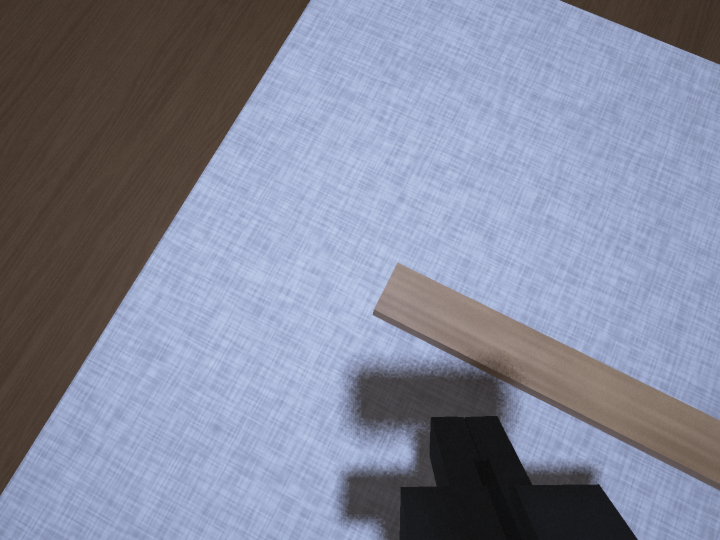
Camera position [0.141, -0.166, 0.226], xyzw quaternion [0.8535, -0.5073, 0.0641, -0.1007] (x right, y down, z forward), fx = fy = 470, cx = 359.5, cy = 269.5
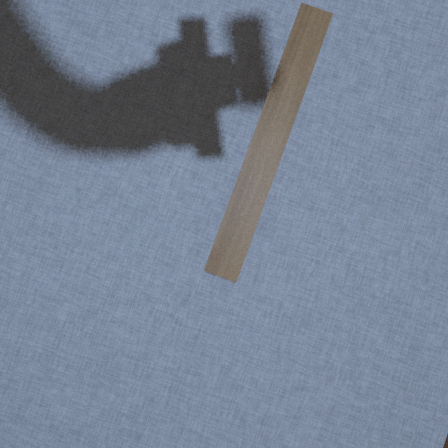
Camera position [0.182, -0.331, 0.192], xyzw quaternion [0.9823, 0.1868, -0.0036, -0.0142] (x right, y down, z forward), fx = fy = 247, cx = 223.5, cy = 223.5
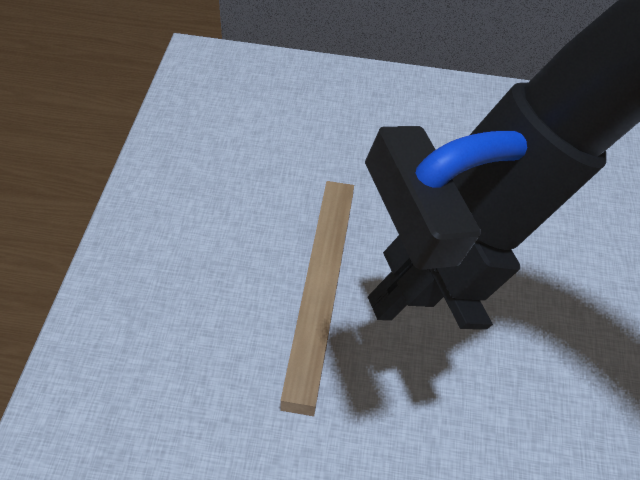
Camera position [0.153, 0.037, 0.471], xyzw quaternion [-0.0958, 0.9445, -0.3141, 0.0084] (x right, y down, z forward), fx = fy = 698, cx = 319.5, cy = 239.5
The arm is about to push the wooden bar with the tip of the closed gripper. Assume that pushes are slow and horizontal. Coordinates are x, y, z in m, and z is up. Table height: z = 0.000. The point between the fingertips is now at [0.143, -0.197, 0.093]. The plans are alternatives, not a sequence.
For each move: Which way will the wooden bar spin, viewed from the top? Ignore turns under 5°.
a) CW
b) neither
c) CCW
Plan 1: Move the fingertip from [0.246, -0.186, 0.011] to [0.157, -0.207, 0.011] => c
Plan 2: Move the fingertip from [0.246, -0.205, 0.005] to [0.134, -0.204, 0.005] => c
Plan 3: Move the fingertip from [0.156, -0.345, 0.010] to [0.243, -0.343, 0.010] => c
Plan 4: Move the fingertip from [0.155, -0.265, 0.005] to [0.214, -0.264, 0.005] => c
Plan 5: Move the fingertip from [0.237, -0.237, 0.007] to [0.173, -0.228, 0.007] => c
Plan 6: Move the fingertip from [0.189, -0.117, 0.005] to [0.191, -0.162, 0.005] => b
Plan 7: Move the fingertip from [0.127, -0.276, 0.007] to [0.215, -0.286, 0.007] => c
